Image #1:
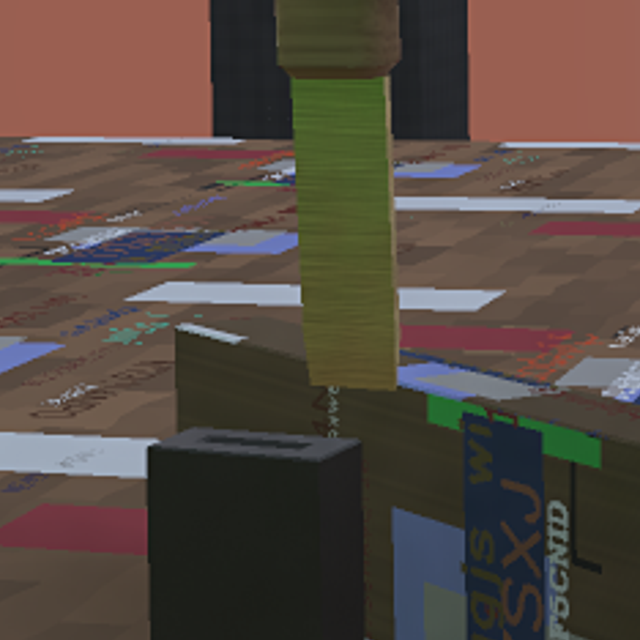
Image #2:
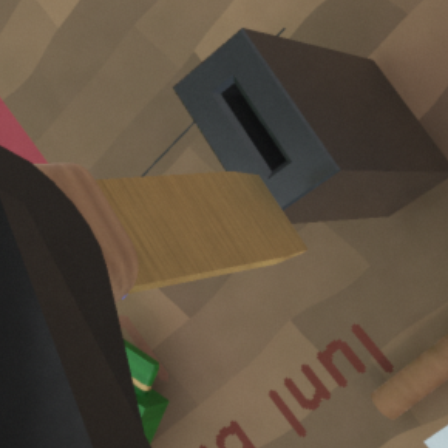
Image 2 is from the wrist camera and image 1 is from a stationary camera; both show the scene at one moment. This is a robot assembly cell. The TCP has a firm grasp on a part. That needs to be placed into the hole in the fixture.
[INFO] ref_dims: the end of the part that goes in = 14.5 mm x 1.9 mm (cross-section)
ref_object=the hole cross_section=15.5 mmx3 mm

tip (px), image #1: [353, 387]
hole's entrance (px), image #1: [253, 442]
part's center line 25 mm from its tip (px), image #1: [346, 217]
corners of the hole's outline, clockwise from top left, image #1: [202, 440], [211, 437], [305, 444], [297, 448]
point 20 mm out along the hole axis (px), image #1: [250, 308]
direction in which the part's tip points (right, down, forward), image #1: [0.05, 0.99, 0.12]
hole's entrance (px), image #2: [250, 126]
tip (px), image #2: [280, 213]
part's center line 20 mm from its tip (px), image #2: [208, 222]
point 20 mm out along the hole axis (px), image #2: [187, 120]
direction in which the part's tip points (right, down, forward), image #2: [0.71, -0.05, 0.71]
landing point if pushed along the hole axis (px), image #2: [306, 211]
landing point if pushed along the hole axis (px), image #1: [354, 450]
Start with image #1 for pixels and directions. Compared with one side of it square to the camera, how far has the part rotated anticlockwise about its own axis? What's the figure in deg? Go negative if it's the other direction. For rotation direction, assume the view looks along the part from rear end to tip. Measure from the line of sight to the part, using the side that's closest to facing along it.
-24
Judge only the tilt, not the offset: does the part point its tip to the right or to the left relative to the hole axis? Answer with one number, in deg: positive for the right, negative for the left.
1
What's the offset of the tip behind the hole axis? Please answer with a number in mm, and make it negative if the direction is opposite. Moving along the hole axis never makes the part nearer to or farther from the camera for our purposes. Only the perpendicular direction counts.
-6.9
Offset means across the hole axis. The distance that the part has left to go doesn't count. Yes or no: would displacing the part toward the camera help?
No
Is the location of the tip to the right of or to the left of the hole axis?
right
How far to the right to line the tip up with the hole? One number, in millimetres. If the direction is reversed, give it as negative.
-14.8
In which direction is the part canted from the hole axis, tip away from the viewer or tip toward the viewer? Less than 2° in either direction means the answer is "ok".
away
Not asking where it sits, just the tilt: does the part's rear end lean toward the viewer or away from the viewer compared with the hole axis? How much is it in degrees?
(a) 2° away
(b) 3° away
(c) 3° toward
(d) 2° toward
c
